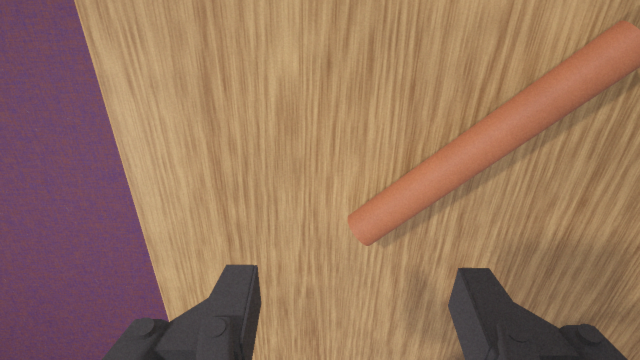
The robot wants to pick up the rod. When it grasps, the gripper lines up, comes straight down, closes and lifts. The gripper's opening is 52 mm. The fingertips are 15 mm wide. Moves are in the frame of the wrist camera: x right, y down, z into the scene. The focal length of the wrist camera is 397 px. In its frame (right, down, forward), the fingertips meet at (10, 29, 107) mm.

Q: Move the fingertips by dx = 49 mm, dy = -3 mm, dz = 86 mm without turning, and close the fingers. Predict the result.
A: The fingers miss it, and close on air.
